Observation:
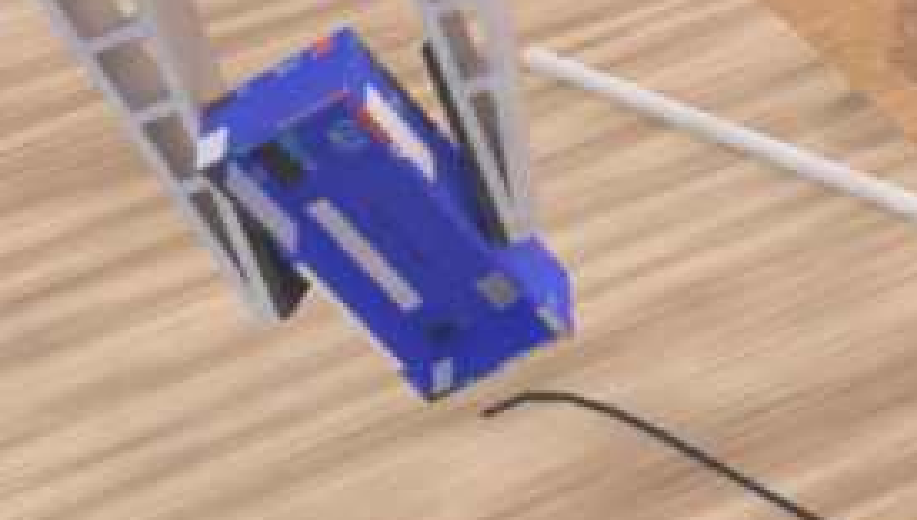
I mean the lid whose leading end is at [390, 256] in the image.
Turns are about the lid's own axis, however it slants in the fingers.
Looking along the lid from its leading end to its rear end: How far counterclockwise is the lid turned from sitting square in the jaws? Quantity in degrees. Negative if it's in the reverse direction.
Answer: 12
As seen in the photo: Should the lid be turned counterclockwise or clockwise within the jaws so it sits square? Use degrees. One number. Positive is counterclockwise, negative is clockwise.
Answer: -12
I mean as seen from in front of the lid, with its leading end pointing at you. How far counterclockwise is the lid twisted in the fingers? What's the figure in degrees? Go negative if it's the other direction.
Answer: 12
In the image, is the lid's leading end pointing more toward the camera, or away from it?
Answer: Toward
